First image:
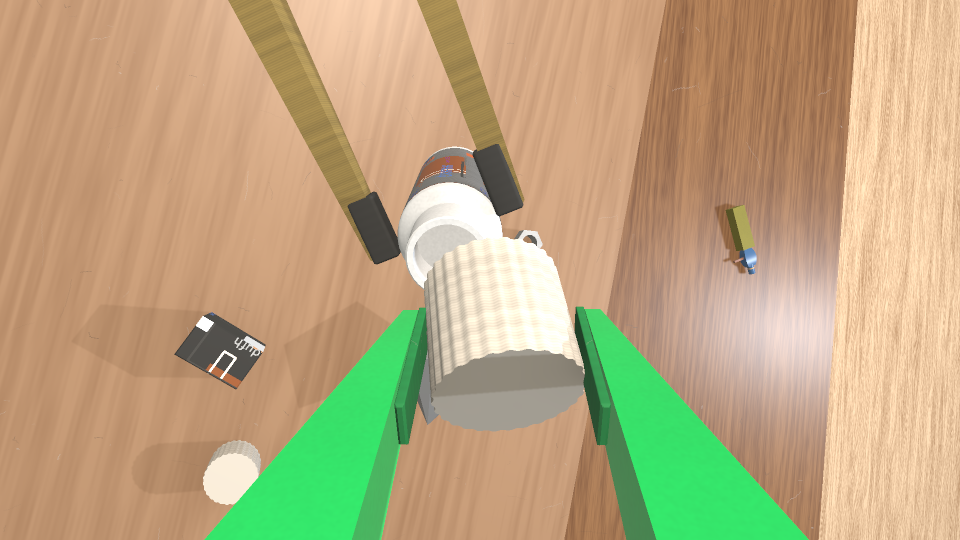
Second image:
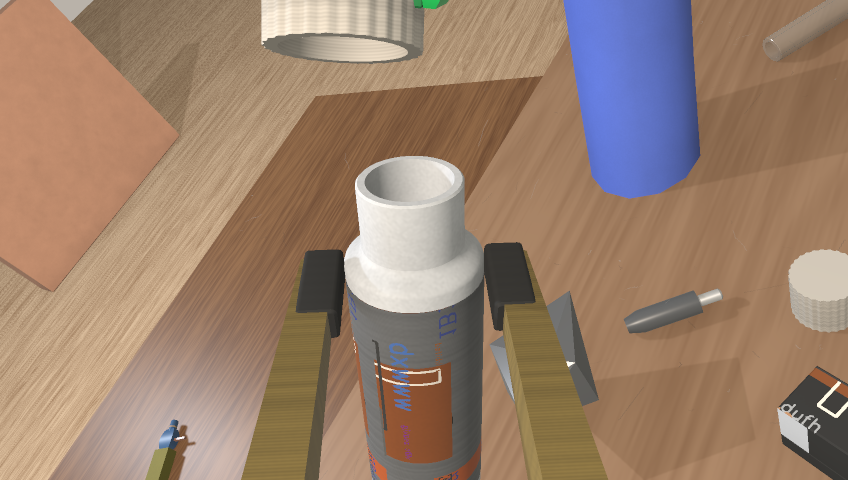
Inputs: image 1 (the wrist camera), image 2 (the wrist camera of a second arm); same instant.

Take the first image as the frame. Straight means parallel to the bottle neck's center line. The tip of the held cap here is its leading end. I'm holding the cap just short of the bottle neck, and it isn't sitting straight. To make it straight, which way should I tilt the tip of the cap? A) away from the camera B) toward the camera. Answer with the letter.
A
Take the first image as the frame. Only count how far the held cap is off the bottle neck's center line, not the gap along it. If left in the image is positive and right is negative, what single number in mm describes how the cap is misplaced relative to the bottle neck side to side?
-9.4 mm
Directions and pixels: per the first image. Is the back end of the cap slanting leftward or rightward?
It slants rightward.
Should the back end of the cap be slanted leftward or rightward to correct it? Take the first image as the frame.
It should be slanted leftward.
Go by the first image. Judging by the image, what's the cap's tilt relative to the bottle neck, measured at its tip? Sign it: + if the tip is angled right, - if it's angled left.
-5.8°
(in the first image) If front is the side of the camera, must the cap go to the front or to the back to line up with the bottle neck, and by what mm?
To the back, 2.9 mm.
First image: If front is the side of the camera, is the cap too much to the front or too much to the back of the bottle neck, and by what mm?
Too much to the front, 2.9 mm.
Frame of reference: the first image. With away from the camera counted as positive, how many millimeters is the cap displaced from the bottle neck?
-2.9 mm
